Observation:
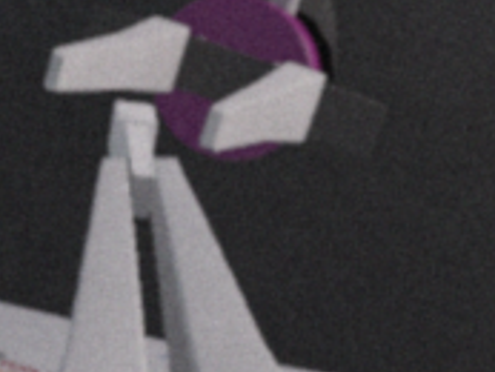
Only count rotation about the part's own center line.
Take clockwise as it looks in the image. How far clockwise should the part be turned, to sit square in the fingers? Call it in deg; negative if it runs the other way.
-7

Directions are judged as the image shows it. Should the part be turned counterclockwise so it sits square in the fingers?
Yes

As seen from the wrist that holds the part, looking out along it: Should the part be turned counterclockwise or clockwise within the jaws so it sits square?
Counterclockwise
